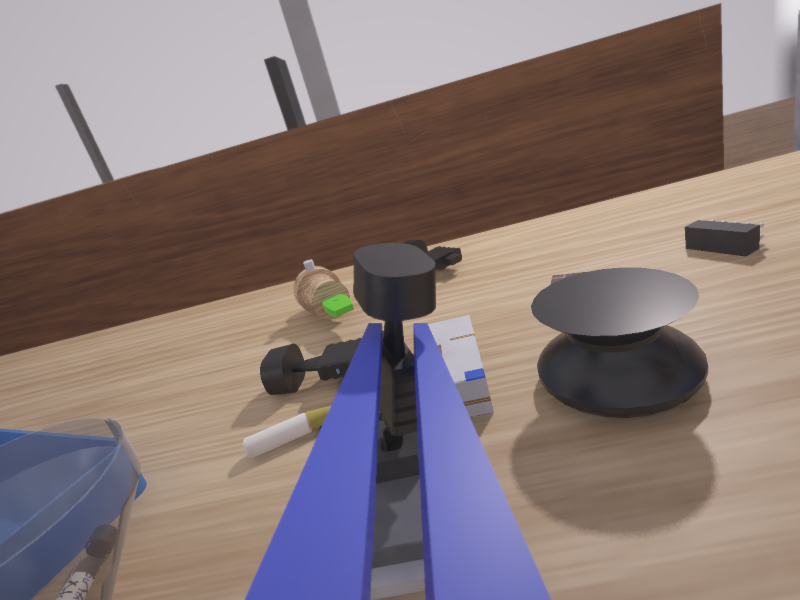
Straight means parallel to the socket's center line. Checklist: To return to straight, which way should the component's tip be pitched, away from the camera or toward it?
The tip should be pitched 7.2° toward the camera.

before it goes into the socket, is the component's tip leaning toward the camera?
no

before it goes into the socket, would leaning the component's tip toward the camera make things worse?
no

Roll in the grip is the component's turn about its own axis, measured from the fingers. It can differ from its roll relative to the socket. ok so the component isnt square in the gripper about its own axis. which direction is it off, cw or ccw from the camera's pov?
ccw

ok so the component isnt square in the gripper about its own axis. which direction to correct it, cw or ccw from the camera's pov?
cw

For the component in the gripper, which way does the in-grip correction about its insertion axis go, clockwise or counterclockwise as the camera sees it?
clockwise

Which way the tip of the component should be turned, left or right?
It should be turned to the right.

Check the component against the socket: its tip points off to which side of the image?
Left

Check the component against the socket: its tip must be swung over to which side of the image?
Right

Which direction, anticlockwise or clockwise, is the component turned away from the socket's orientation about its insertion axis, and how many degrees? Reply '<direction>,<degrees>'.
anticlockwise,20.1

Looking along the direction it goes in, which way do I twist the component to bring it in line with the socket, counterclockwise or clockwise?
Twist it 20.1° clockwise.

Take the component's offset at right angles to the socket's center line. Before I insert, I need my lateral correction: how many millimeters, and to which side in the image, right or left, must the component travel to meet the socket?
2.3 mm, left

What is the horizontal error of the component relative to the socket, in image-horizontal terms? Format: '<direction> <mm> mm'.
right 2.3 mm

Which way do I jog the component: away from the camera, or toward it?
toward
